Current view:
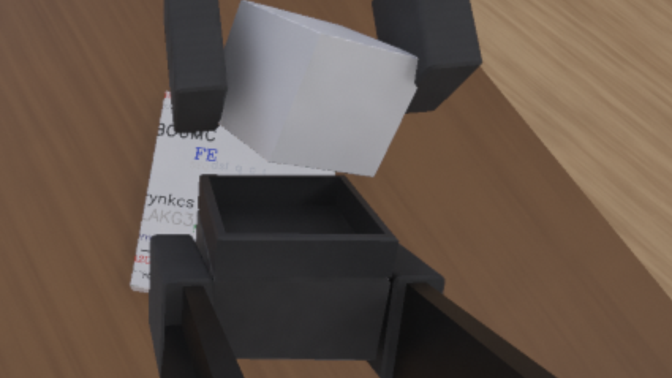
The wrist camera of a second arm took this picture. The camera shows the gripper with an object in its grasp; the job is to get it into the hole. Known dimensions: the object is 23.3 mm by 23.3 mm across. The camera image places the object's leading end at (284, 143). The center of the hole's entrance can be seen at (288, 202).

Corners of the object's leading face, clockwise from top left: (201, 111), (297, 128), (373, 177), (268, 162)
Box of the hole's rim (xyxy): [208, 176, 385, 234]
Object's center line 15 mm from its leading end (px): (317, 63)
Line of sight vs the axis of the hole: 67.4°
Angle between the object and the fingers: 42.6°
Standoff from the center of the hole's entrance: 0.77 cm
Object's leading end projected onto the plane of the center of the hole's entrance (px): (280, 182)
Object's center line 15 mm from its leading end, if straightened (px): (293, 60)
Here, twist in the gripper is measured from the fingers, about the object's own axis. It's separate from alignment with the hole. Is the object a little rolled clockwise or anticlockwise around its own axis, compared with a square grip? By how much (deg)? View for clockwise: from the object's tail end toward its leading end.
22.8° anticlockwise
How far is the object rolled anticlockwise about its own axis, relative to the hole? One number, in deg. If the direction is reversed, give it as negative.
+22.7
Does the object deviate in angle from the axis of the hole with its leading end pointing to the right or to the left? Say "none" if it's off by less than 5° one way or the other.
Left
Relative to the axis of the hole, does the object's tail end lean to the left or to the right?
Right
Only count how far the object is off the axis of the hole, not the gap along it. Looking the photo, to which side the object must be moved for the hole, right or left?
Right
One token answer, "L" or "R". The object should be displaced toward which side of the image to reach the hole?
R
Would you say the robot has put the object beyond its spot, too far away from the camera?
Yes
